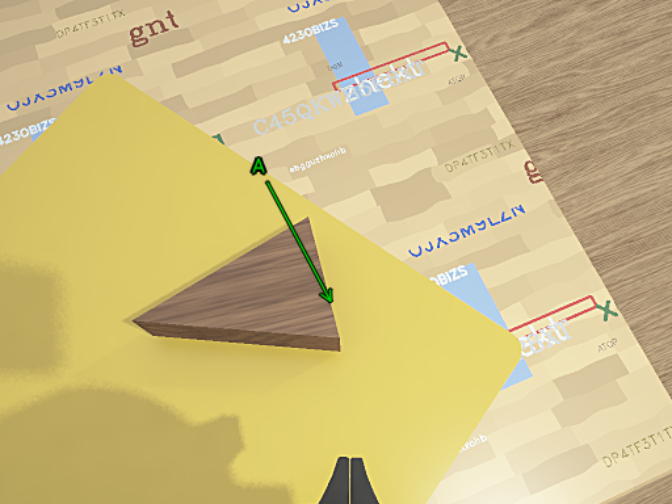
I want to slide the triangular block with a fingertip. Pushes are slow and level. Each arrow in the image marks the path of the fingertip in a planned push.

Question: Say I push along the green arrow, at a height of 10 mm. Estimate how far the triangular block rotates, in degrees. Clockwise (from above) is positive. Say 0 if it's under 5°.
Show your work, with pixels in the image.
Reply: The push goes from (267, 182) to (330, 301).
In the image, it goes mostly down.
The center of mass is at (265, 299).
The push's line passes right of the center of mass.
Pushing down, right of the center of mass, turns it clockwise.
Answer: 61
